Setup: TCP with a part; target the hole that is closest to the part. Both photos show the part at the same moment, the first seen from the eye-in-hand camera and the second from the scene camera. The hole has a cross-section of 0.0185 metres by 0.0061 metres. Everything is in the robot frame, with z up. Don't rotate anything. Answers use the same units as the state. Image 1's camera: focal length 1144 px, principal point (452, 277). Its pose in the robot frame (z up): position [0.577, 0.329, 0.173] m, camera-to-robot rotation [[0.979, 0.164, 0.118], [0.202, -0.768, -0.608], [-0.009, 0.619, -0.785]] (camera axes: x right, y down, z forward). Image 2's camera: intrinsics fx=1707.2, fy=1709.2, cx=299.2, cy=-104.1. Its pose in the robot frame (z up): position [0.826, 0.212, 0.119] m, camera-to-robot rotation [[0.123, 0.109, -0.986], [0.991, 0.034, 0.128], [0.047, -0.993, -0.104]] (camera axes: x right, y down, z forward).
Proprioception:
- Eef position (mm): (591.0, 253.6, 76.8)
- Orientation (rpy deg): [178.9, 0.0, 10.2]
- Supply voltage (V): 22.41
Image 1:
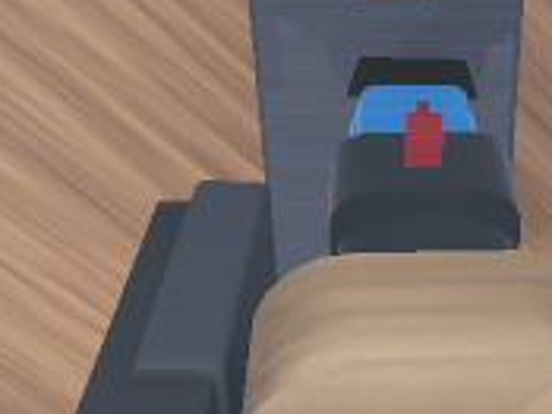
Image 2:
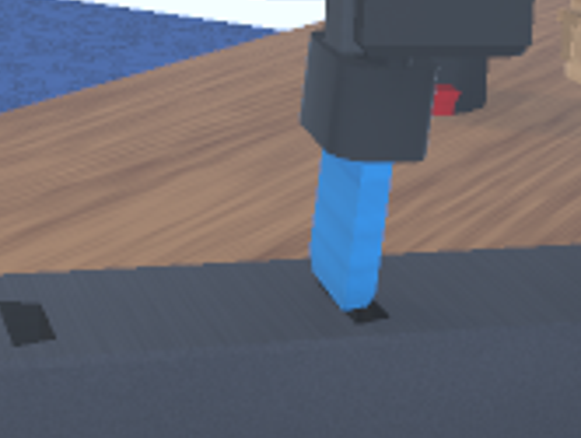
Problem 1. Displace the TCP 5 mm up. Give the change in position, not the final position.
(0.0, 0.0, 5.0)

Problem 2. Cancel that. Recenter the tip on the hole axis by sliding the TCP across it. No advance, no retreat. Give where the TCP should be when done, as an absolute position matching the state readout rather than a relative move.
(590.5, 255.8, 76.8)
